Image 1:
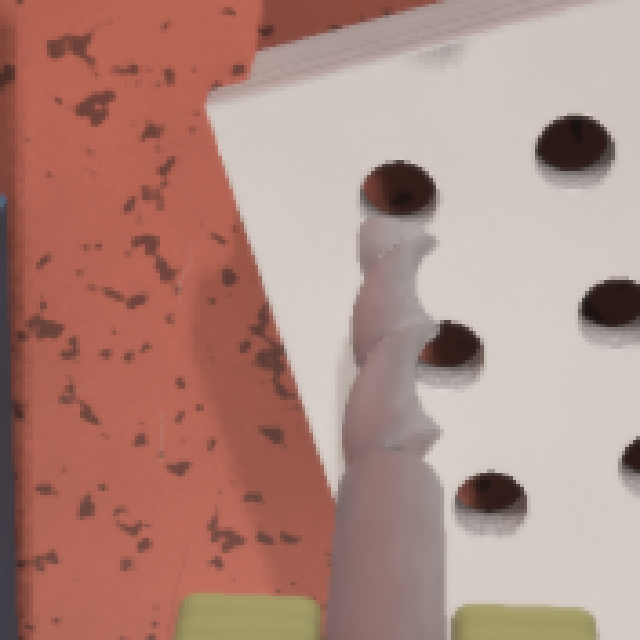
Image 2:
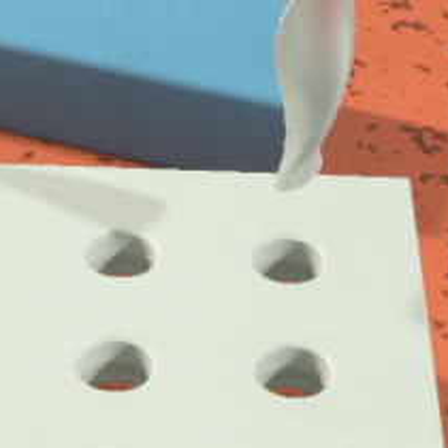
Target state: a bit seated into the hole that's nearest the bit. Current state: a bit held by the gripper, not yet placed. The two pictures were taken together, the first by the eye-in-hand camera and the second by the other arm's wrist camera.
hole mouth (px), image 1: (398, 198)
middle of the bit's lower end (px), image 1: (398, 236)
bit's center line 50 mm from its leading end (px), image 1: (391, 447)
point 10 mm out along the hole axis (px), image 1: (397, 230)
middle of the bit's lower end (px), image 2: (298, 172)
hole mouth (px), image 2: (288, 258)
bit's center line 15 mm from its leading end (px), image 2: (313, 47)
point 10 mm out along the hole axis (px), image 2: (297, 186)
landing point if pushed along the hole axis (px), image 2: (288, 259)
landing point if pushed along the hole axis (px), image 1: (399, 198)

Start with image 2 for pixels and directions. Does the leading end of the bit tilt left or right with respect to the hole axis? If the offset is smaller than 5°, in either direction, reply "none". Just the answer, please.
none

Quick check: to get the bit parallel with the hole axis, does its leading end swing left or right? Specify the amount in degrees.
0.0°

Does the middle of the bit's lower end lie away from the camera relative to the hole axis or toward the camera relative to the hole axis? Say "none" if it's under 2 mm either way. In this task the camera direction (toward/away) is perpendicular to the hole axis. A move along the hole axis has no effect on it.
none
